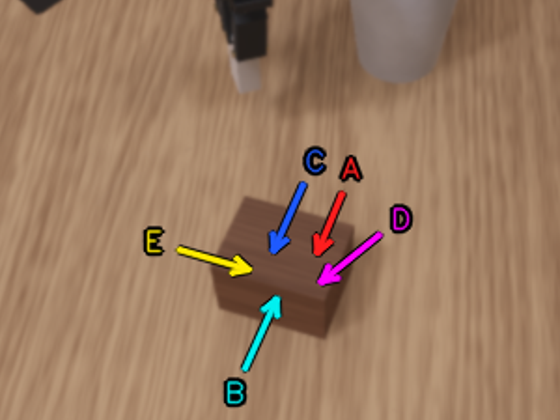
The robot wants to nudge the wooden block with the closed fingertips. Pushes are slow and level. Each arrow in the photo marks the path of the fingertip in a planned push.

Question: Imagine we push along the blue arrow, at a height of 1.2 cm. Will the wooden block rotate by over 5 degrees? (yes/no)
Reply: yes
